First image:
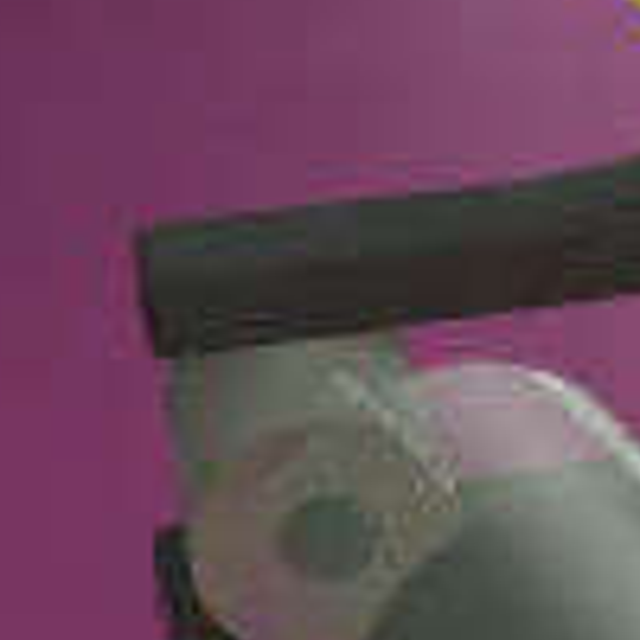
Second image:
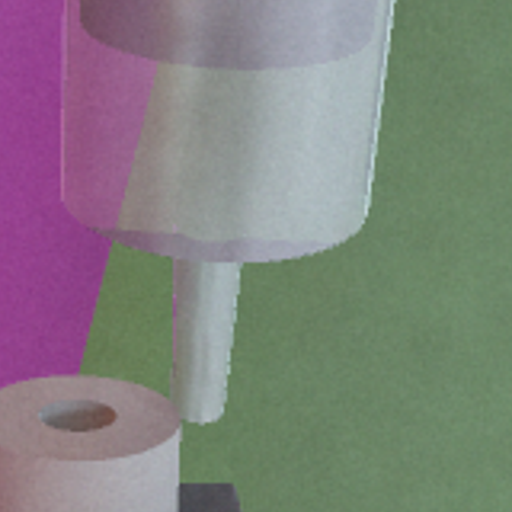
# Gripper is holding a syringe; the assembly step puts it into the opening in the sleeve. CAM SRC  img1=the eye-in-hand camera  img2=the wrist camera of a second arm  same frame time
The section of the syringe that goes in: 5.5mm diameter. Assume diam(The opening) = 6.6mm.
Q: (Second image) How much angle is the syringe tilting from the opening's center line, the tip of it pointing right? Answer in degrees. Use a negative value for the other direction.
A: -1

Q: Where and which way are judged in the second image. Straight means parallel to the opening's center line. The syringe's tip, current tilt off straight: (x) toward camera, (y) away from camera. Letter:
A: y

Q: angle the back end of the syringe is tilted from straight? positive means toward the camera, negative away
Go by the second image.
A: +11°

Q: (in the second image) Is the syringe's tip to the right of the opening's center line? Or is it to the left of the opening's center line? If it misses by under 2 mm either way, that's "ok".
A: right

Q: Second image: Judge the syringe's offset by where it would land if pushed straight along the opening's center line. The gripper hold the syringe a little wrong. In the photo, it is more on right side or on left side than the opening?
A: Right side
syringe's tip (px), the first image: [333, 406]
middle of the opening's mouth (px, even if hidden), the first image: [328, 539]
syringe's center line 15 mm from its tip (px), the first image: [416, 514]
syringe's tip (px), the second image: [197, 407]
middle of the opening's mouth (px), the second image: [77, 415]
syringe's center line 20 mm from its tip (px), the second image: [212, 192]
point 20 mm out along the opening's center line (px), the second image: [81, 185]
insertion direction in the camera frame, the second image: [-0.01, 0.97, 0.23]
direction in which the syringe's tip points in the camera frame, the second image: [-0.02, 0.91, 0.41]
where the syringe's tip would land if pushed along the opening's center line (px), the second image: [196, 418]
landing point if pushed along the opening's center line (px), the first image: [331, 399]
